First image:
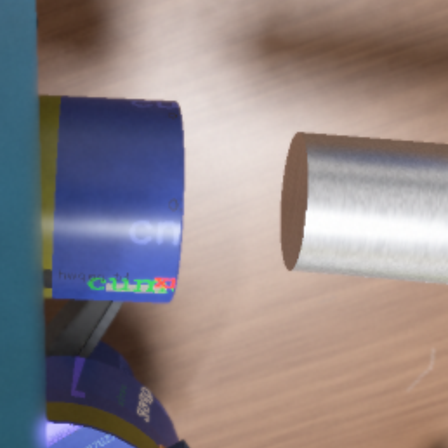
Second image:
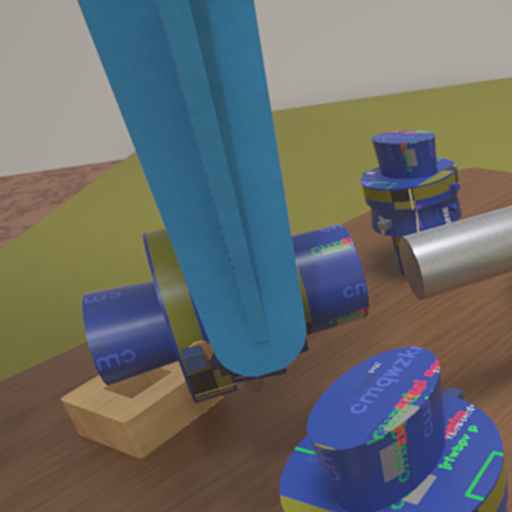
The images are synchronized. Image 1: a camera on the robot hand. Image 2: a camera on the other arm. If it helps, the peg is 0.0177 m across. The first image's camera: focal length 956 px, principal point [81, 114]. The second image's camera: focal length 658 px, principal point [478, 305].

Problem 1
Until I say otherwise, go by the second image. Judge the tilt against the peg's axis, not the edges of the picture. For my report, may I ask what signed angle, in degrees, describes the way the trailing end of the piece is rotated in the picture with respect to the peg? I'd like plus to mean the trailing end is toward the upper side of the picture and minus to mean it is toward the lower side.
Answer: +1.8°
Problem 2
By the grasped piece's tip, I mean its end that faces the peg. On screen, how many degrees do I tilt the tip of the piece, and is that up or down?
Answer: 1.8°, up
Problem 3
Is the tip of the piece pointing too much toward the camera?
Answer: No
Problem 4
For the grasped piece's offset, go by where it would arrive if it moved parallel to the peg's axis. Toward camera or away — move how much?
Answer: 2 mm away from the camera.
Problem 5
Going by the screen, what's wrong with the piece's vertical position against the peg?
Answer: It's high
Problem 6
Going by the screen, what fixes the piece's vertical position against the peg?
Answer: Bring it lower
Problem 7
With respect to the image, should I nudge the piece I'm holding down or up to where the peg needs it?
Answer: down
